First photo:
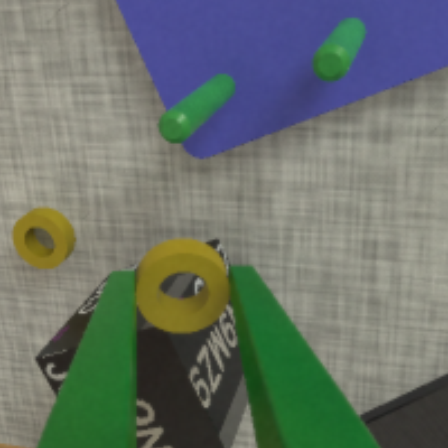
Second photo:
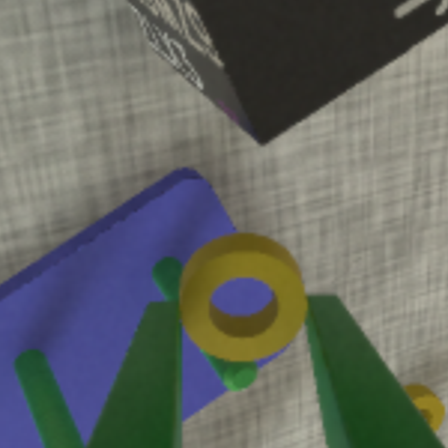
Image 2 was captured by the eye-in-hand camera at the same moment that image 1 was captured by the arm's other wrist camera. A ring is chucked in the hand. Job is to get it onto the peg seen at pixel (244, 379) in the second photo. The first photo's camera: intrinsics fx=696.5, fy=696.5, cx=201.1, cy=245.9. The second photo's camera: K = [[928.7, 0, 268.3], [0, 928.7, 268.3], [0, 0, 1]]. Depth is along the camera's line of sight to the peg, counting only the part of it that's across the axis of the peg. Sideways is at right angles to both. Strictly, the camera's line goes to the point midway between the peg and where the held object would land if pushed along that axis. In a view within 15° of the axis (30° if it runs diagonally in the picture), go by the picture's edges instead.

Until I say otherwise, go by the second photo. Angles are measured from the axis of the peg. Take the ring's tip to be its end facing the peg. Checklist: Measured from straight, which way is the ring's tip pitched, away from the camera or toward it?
The tip is pitched 13° away from the camera.
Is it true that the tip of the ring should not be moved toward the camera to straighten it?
No
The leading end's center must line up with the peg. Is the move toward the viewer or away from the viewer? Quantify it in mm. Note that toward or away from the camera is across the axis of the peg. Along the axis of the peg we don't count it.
away, 24.2 mm
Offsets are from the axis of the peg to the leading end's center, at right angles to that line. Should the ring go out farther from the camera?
Yes
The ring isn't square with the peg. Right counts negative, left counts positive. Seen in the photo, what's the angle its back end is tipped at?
16°
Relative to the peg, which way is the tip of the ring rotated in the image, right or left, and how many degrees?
Right, 16 degrees
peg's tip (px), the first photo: (172, 129)
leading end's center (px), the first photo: (181, 277)
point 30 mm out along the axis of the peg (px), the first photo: (107, 182)
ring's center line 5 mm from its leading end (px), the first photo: (183, 291)
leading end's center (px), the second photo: (241, 286)
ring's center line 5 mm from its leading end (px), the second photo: (243, 305)
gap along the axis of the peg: 10.4 mm
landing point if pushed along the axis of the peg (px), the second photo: (212, 251)
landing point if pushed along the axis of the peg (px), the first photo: (197, 254)
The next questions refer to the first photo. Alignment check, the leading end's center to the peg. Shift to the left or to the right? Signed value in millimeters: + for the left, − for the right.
+4.8
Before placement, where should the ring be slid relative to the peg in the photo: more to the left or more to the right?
It should be slid more to the left.
